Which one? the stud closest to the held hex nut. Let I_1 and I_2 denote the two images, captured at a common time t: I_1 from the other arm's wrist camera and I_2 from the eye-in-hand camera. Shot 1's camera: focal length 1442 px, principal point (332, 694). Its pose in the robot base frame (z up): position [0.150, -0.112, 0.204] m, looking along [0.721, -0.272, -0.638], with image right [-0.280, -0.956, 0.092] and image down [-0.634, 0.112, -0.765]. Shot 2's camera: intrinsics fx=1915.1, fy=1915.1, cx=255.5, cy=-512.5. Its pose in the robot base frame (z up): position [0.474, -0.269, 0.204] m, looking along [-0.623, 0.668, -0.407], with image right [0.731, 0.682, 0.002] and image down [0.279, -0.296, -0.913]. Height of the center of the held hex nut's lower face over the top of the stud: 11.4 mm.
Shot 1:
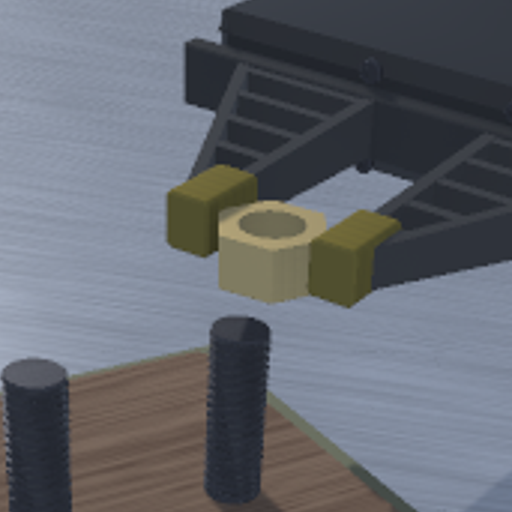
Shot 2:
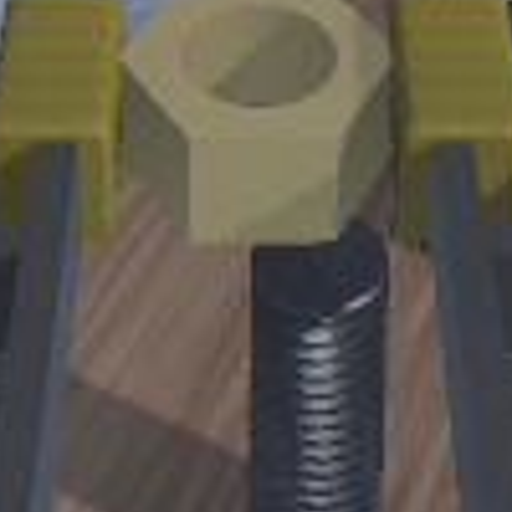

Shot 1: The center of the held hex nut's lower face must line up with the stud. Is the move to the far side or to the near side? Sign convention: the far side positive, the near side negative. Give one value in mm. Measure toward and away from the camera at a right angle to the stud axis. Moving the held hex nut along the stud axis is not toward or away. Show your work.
Shot 1: leading end at (271, 278), stud at (240, 328)
Shot 2: leading end at (255, 157), stud at (320, 256)
Let g be the gap along the axis, d the offset away from shot 1's camera, and s the offset to the right in shot 1
s ≈ 5.0 mm
In shot 1 it looks 9.3 mm out along the axis: 0.9 g + 0.43 d = 9.3
In shot 2 it looks 7.2 mm out along the axis: 0.7 g - 0.59 d - 0.4 s = 7.2
Solving: g = 11.3 mm, d = -2.1 mm
=> +2.1
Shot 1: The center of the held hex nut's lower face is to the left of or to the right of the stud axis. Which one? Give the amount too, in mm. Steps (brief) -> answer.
Leading end at (271, 278), stud at (240, 328)
Gap along the axis ≈ 11.4 mm
Pushed straight on, it lands at (267, 335)
Its miss has a component of 26.6 px right
Scale that way ≈ 5.3 px/mm
Offset = 26.6 / 5.3 = 5.0 mm
=> right, 5.0 mm
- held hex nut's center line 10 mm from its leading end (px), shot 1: (272, 225)
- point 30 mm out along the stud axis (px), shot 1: (249, 170)
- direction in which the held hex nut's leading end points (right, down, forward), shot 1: [-0.06, 0.76, 0.65]
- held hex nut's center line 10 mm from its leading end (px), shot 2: (258, 55)
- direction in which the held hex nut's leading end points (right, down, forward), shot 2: [-0.02, 0.93, 0.38]
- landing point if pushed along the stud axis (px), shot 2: (255, 263)
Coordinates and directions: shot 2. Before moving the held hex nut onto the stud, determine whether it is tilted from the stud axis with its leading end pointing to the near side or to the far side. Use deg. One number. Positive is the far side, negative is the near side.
-2
